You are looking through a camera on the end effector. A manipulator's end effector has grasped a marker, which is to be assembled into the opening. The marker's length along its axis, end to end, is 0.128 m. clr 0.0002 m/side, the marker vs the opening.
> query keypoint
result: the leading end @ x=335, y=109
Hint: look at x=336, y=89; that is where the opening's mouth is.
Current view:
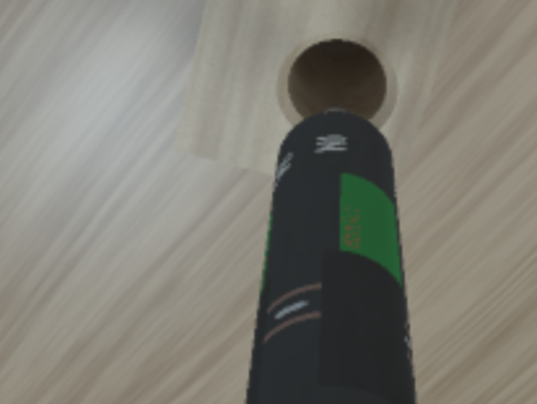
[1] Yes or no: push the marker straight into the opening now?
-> Yes. It's lined up and straight, so guide it straight in.
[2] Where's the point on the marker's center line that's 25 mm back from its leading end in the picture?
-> x=334, y=170
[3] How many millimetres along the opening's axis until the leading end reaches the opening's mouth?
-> 8.8 mm
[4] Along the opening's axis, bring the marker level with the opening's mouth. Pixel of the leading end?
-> x=337, y=90
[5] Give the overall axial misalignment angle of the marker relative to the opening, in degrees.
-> 1.8
